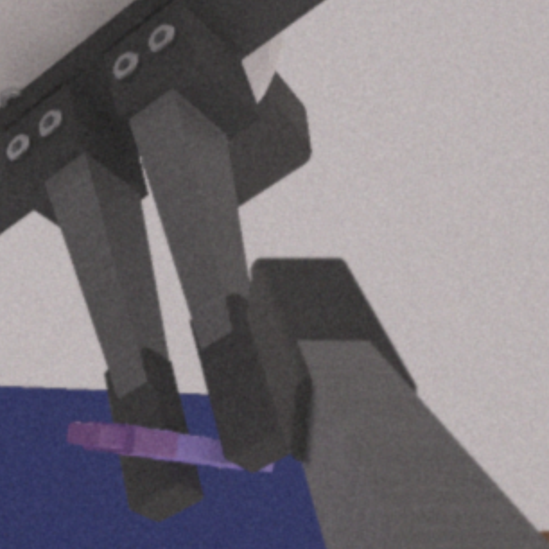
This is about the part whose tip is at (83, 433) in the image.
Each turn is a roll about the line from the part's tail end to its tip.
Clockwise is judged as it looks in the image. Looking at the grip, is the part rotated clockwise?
yes
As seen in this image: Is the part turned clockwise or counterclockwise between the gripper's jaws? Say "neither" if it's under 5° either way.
clockwise
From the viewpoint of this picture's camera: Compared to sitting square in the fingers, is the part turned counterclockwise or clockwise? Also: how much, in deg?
clockwise, 30°
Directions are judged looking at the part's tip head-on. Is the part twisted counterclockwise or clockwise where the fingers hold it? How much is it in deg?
clockwise, 30°
